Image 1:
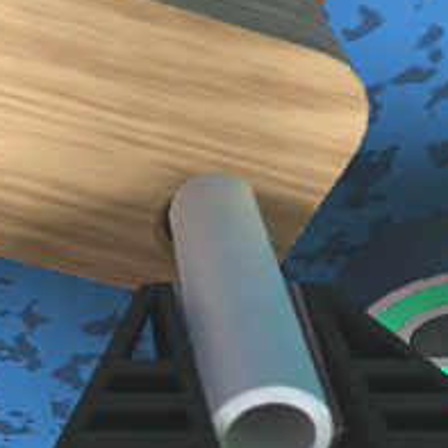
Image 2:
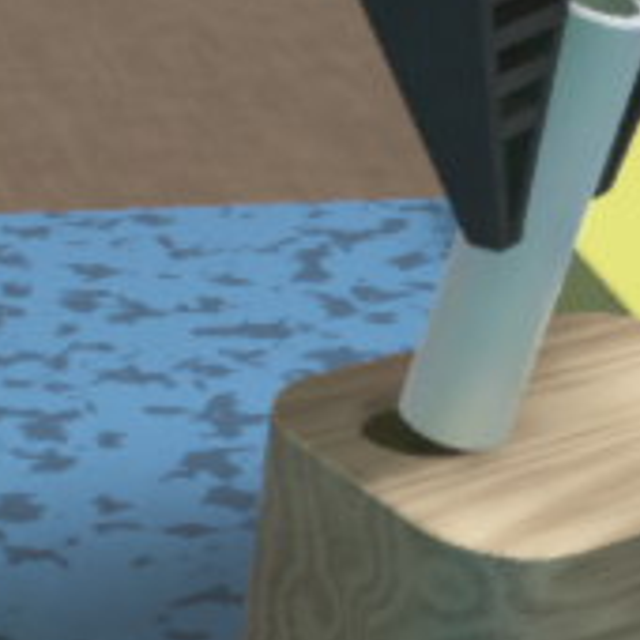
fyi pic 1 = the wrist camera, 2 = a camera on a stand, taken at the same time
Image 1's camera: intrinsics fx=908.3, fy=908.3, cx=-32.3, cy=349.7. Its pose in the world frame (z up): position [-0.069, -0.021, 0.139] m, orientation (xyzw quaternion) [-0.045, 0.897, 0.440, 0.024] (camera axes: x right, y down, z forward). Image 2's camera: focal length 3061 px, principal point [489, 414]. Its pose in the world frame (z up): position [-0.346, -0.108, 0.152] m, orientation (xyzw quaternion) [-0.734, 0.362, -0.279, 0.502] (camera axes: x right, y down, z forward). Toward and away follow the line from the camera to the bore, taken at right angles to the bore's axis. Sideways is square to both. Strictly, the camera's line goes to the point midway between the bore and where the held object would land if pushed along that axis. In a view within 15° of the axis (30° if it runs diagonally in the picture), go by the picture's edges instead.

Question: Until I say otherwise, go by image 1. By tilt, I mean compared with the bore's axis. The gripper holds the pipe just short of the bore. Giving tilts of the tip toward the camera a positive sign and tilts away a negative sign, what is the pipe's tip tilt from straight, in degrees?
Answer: -9°

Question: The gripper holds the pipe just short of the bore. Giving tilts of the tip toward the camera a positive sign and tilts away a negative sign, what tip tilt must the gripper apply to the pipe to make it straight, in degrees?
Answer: +9°

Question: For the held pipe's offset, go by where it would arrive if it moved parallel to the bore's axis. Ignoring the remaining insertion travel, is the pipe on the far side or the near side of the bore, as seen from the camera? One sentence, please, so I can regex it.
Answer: It is on the near side.

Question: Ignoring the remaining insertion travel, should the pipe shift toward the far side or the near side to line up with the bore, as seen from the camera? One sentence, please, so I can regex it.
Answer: It should shift toward the far side.
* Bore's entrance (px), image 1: [205, 224]
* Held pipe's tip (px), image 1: [212, 210]
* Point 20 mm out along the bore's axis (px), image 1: [228, 316]
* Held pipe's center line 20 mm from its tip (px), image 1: [231, 284]
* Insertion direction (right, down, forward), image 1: [0.04, -0.69, 0.72]
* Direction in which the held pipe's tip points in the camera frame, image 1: [0.10, -0.58, 0.81]
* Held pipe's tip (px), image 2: [452, 420]
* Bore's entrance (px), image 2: [418, 425]
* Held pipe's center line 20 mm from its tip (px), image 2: [510, 253]
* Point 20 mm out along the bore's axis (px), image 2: [445, 252]
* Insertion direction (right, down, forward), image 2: [-0.14, 0.89, 0.44]
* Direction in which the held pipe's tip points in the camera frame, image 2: [-0.30, 0.84, 0.45]
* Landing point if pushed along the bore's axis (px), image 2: [450, 437]
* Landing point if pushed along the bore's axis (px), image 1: [209, 202]
